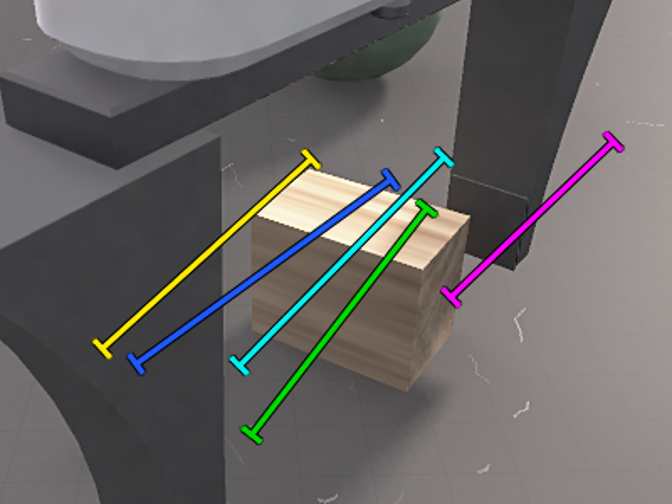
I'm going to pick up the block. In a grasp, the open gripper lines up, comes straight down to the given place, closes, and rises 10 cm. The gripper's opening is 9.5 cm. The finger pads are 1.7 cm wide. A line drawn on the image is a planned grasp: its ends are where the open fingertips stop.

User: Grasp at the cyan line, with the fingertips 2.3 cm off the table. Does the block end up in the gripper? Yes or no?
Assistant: Yes
